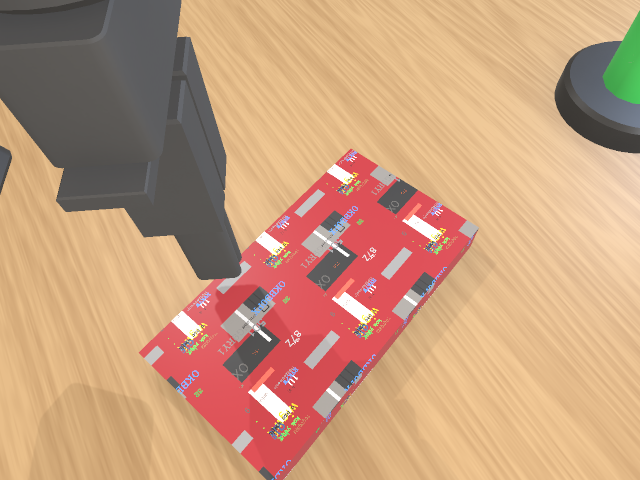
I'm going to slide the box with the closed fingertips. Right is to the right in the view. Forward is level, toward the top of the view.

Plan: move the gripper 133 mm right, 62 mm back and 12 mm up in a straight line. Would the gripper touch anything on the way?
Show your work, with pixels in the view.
Path of the gripper's tip: [220, 266] to [513, 379]
Height above the table: 39 mm to 51 mm
Nothing is in the way.
Answer: No.
